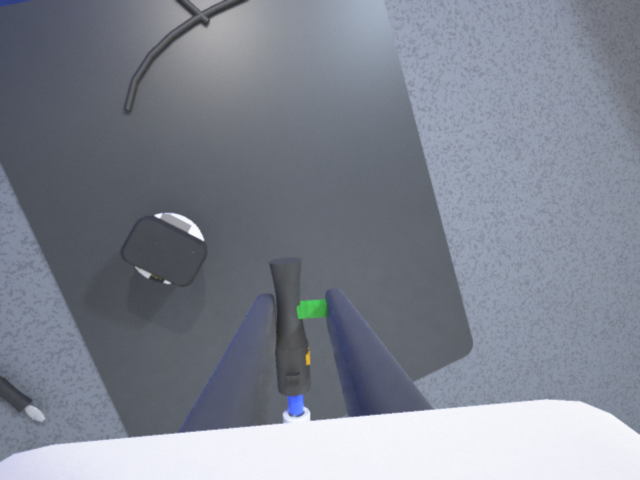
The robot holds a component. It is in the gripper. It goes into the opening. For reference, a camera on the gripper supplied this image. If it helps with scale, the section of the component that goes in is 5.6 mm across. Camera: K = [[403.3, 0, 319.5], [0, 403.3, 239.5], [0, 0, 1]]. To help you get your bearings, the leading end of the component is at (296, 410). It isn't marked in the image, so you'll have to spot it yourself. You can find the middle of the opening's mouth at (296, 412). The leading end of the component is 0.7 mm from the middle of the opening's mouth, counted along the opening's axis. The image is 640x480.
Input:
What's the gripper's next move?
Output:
It's lined up and straight, so slide it straight in.
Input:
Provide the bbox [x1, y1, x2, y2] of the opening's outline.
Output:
[288, 408, 304, 417]
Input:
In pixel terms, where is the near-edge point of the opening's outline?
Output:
(296, 417)
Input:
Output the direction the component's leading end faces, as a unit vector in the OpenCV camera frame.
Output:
[0.06, 0.99, 0.15]
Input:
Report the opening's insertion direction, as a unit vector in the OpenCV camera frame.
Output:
[0.06, 0.99, 0.15]
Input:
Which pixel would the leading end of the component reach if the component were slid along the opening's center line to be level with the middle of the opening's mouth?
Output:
(296, 412)
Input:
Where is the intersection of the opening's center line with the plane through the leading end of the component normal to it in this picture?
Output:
(296, 410)
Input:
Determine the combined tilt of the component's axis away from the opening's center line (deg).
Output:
0 degrees
